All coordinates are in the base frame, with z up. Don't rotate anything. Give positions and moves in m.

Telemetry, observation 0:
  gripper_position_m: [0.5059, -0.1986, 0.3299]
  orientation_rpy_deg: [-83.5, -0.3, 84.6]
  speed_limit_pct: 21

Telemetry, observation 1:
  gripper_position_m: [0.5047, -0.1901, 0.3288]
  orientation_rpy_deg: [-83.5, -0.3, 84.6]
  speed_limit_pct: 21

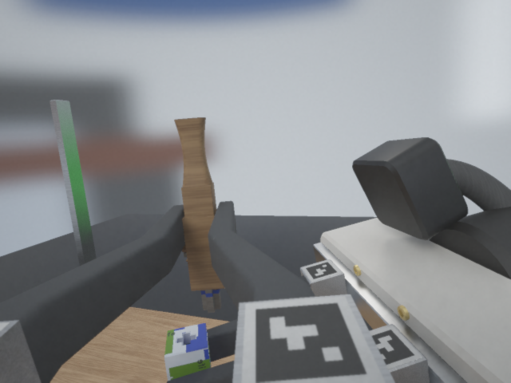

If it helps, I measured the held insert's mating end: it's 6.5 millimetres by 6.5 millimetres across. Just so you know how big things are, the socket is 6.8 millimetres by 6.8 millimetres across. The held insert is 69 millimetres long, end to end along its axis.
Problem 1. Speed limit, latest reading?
21%
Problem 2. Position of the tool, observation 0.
[0.5059, -0.1986, 0.3299]
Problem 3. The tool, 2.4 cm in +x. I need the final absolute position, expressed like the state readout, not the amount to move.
[0.5287, -0.1901, 0.3288]
